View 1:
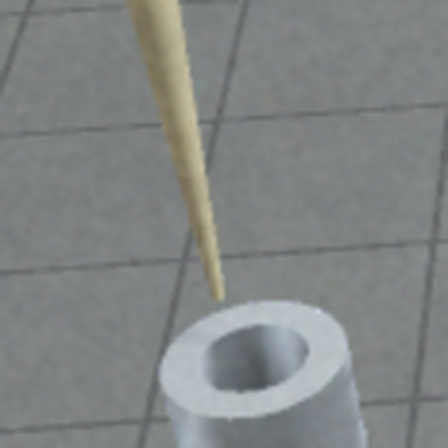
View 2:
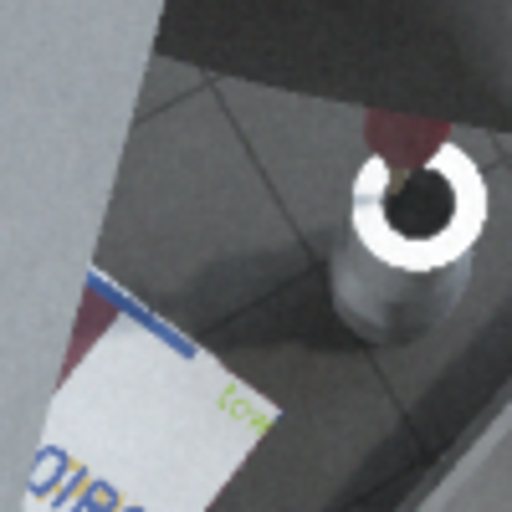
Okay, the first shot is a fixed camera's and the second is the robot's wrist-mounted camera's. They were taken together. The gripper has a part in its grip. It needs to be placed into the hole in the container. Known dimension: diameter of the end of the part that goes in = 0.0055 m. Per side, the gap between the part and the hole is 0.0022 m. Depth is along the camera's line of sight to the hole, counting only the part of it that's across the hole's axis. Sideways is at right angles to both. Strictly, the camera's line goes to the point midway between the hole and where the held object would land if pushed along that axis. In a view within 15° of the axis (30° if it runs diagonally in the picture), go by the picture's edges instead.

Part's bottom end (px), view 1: (218, 297)
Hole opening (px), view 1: (253, 358)
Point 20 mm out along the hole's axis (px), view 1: (215, 182)
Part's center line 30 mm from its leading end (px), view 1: (157, 21)
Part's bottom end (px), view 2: (393, 191)
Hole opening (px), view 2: (419, 202)
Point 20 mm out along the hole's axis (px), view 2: (425, 180)
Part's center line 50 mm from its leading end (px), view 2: (407, 123)
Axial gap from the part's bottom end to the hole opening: 5.5 mm
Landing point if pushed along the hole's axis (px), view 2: (392, 197)
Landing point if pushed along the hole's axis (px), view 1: (228, 344)
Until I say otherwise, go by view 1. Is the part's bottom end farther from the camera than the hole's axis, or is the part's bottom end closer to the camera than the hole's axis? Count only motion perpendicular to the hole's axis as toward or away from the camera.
Farther
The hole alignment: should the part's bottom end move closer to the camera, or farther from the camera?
Closer
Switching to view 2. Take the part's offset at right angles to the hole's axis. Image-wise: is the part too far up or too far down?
Too far up
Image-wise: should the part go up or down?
Down
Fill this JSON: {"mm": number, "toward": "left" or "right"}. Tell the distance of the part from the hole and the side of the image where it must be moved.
{"mm": 3.4, "toward": "right"}
